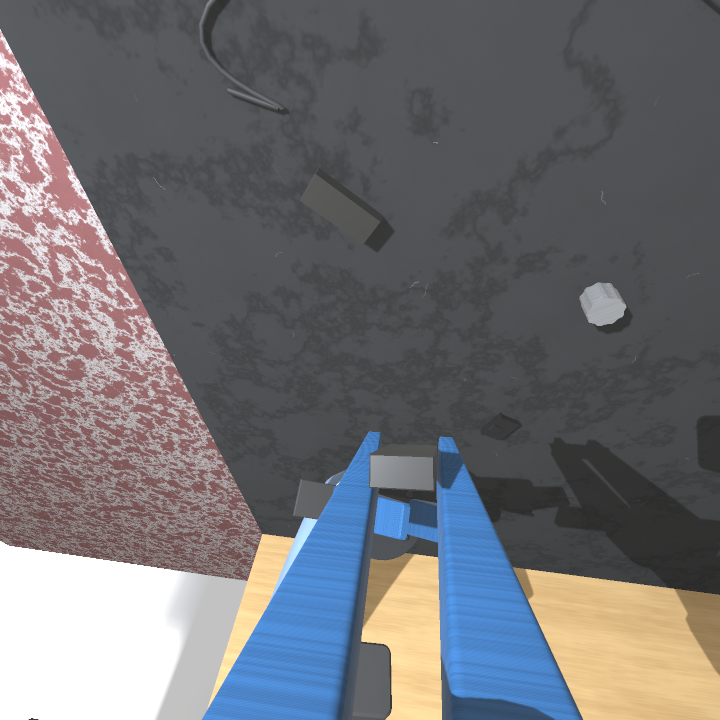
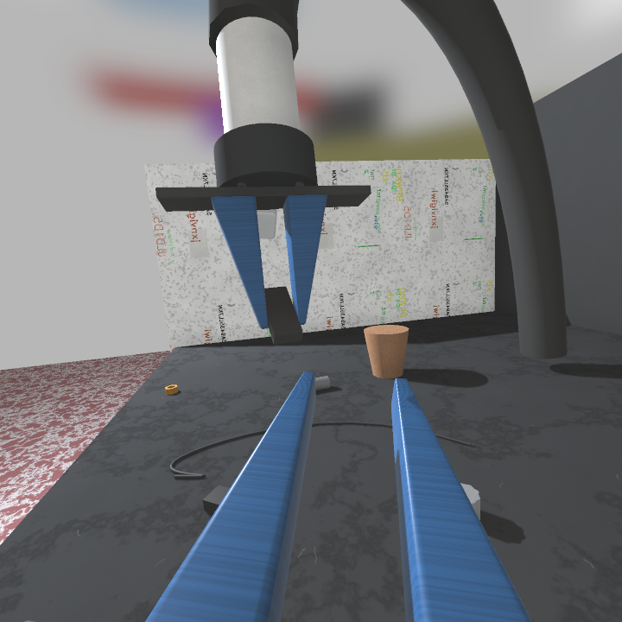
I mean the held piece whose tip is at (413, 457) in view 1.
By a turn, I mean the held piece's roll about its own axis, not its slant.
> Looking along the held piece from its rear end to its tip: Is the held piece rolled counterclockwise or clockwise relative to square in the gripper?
counterclockwise
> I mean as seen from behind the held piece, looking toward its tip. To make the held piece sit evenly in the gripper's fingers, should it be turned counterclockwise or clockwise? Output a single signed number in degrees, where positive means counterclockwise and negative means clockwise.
-2.8
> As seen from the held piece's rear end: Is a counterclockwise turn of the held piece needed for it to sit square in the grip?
no
